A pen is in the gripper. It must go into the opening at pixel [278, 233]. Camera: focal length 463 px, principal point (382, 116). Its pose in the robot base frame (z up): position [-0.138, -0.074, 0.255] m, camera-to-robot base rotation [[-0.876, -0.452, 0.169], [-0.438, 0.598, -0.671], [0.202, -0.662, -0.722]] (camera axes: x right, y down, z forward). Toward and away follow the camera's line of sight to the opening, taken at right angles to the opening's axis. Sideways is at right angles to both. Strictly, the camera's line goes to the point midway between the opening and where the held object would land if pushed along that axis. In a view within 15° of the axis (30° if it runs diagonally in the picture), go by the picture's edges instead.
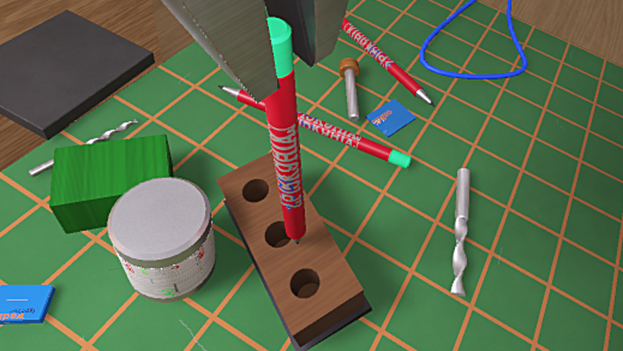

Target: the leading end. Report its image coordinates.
(297, 243)
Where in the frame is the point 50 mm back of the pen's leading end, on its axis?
(292, 200)
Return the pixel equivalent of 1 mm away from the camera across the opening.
1.8
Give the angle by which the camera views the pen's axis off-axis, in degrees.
21 degrees
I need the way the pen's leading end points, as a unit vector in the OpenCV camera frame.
[-0.10, 0.58, 0.81]
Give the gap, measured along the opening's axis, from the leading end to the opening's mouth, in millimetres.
0.2 mm
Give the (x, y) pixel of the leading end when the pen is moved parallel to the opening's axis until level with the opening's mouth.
(297, 243)
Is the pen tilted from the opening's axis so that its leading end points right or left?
left
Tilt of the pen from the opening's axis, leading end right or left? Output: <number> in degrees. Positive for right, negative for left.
-4
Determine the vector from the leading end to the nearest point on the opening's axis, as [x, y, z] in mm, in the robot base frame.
[11.3, 0.1, -1.3]
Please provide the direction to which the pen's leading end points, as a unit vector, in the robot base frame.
[-0.04, -0.15, -0.99]
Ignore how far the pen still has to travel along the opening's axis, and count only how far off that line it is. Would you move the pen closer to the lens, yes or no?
No
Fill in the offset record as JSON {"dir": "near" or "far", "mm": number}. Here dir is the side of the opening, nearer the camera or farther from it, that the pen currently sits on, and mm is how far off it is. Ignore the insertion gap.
{"dir": "near", "mm": 9.0}
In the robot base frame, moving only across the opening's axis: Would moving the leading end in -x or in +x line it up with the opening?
+x
